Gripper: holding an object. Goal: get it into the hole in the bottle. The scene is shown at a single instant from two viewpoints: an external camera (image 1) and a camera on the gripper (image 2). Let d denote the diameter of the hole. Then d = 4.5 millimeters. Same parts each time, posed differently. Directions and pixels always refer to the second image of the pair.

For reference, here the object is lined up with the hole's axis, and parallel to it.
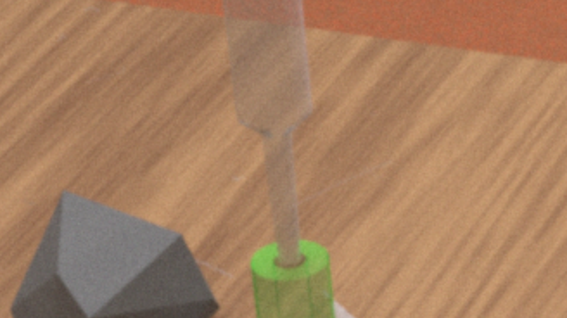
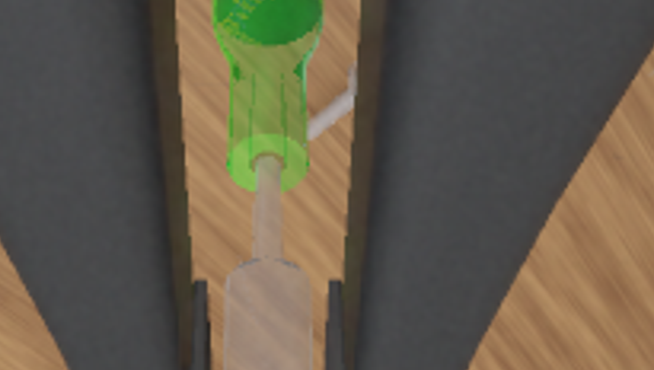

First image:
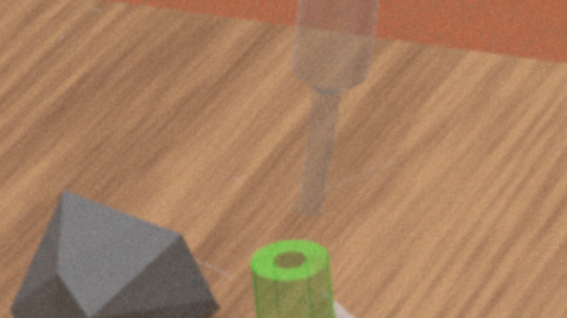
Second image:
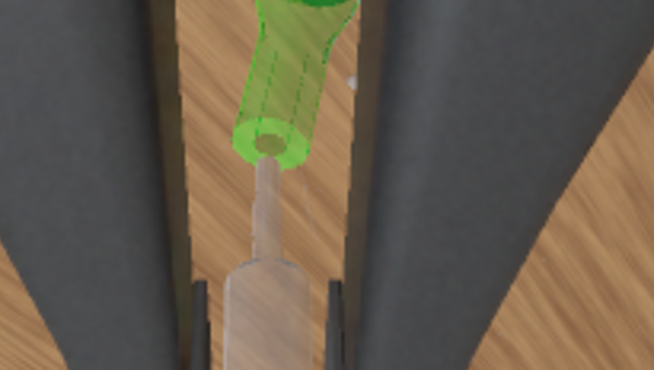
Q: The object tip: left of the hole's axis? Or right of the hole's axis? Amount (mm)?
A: Right, 0.3 mm
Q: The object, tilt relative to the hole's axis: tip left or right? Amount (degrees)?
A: Left, 8.1 degrees
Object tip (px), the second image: [267, 165]
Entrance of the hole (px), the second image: [270, 144]
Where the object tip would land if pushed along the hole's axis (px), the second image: [276, 128]
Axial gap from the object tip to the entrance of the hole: 6.9 mm
